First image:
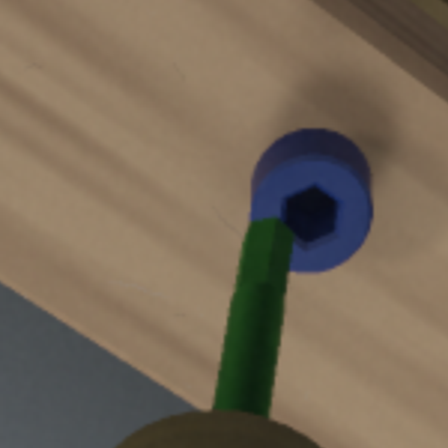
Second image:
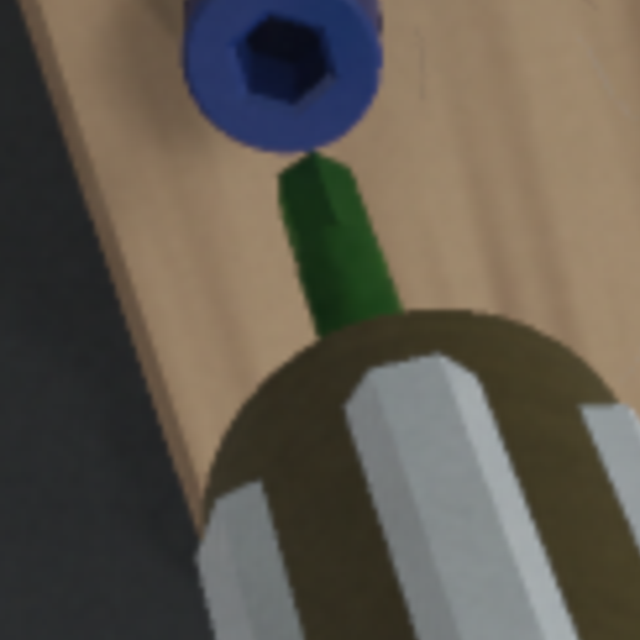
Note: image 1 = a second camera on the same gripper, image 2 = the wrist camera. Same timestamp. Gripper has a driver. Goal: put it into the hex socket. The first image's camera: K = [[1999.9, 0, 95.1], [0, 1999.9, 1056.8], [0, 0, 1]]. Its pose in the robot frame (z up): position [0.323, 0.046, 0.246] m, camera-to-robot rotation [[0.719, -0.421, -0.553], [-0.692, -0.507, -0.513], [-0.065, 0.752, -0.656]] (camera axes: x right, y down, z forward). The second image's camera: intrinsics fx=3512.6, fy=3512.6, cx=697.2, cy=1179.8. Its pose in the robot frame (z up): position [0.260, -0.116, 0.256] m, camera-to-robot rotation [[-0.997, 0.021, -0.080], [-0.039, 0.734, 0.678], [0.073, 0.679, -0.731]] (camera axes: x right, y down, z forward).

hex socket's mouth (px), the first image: [311, 217]
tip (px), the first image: [268, 237]
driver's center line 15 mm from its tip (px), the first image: [252, 341]
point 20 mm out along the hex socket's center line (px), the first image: [312, 326]
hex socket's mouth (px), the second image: [281, 64]
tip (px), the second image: [314, 188]
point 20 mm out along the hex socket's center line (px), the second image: [276, 230]
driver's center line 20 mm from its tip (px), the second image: [369, 349]
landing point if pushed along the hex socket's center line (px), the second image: [315, 129]
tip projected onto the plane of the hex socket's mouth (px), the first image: [269, 199]
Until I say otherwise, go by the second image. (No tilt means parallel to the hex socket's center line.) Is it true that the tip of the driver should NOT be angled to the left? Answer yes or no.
yes
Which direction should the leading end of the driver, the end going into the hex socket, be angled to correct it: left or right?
right
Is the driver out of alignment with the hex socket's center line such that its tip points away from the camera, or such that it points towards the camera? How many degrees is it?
3.1° away
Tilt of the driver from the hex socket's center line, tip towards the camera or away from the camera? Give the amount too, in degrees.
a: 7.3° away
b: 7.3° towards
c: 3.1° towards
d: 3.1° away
d
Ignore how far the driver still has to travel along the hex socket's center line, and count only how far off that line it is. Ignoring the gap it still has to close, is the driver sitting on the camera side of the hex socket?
No
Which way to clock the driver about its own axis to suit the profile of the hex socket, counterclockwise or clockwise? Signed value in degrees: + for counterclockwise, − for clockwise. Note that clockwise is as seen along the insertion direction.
+11.2
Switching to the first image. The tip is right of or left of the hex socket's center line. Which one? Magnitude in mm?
4 mm left
